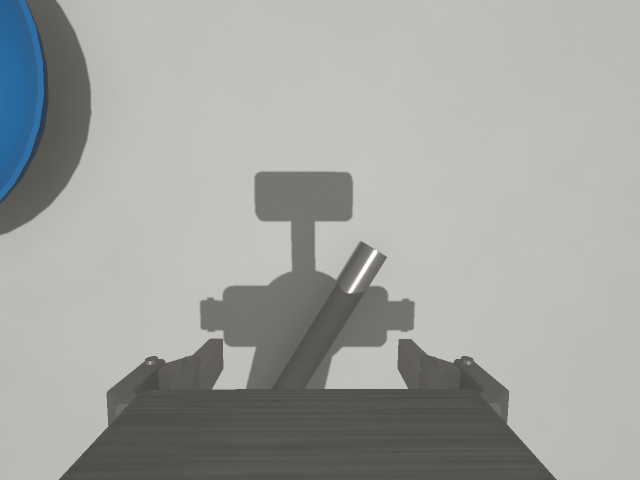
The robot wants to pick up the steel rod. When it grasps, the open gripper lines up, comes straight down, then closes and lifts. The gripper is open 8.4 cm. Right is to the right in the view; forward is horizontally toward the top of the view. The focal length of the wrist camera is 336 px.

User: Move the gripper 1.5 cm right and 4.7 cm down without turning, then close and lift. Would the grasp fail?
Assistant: Yes

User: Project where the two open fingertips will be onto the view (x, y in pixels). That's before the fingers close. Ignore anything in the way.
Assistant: [267, 319] and [402, 320]
